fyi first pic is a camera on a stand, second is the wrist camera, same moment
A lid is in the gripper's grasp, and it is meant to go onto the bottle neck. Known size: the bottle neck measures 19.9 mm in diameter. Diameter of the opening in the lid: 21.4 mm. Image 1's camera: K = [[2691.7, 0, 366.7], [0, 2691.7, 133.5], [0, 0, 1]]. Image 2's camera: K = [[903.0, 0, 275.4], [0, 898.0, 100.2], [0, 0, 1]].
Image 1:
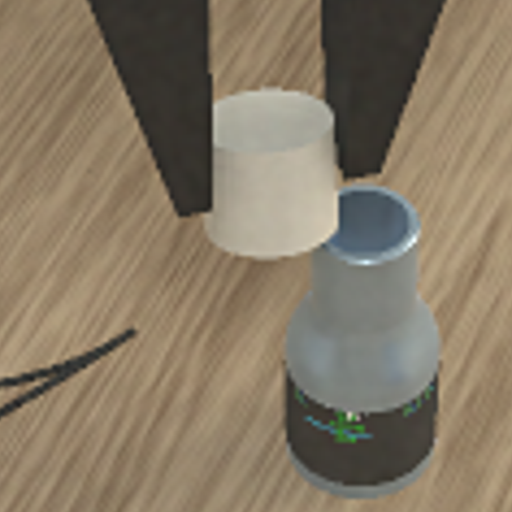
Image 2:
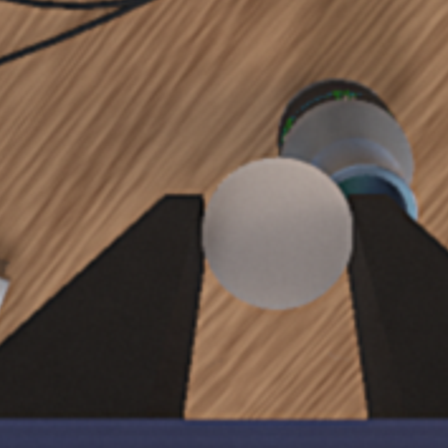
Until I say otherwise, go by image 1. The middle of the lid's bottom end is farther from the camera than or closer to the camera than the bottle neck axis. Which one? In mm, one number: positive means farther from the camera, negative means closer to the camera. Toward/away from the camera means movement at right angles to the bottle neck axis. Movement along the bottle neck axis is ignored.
-4.9

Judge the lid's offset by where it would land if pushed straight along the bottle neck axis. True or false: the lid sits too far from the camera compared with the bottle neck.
False

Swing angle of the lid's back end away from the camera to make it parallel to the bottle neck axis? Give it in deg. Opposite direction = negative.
-16

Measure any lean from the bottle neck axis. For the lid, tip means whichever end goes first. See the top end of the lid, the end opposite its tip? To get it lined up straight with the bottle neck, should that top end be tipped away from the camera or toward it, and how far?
Toward the camera, 16 degrees.

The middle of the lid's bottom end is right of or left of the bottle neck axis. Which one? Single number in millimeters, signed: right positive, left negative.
-16.7
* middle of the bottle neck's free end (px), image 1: [365, 222]
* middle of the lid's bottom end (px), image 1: [271, 224]
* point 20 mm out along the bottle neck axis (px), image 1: [366, 142]
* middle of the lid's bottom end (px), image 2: [271, 224]
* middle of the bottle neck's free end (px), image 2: [364, 216]
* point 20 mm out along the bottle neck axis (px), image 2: [379, 256]
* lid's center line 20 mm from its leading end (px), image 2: [277, 232]
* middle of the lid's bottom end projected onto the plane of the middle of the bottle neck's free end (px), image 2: [270, 216]
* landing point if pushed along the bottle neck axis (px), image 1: [272, 241]

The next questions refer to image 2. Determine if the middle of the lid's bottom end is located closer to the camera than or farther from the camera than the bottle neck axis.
closer
